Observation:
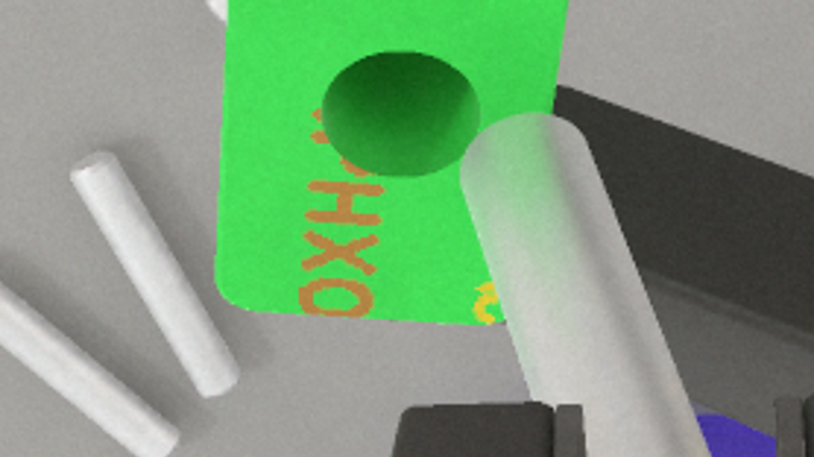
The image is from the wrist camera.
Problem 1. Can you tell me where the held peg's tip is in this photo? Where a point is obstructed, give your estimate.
[522, 159]
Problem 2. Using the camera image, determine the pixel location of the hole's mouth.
[401, 115]
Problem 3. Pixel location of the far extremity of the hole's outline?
[405, 177]
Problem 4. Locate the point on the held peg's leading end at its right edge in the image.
[573, 152]
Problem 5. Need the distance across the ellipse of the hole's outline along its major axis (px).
160
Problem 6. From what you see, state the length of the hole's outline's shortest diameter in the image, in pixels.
126
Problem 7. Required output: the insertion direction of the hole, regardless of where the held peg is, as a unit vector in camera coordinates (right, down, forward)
[-0.11, -0.71, 0.70]
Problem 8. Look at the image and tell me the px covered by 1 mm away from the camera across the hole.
12.1
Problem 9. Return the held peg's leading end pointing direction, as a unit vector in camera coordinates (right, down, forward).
[-0.28, -0.67, 0.69]
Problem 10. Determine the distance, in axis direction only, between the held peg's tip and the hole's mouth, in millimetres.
3.5
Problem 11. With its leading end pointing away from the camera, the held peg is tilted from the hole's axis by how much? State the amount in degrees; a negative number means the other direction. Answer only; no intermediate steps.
1
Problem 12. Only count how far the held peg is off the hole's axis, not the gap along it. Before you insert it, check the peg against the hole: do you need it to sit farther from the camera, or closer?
Closer
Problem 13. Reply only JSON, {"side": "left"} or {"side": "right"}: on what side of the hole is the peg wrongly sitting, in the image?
{"side": "right"}
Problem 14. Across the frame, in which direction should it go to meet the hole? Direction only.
left
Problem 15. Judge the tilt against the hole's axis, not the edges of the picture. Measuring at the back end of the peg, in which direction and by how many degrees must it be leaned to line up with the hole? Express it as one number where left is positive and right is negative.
+10°
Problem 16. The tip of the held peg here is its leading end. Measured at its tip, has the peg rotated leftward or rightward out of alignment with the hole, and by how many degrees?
Leftward, 10°
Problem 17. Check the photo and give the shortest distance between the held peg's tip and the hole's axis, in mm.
7.9
